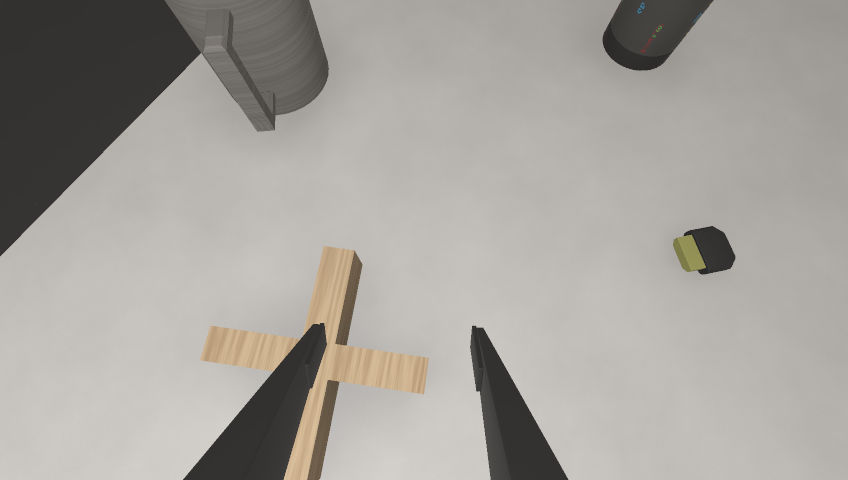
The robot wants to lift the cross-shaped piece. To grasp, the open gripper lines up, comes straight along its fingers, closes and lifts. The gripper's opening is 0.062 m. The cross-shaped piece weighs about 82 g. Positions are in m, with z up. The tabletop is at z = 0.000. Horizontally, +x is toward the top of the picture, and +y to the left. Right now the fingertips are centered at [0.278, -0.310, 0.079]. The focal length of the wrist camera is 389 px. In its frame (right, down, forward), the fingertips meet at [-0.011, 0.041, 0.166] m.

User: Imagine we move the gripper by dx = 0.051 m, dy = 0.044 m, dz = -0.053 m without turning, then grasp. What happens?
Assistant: It's held firmly, and lifts cleanly.

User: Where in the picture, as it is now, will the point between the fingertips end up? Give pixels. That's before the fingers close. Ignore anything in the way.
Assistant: [331, 254]
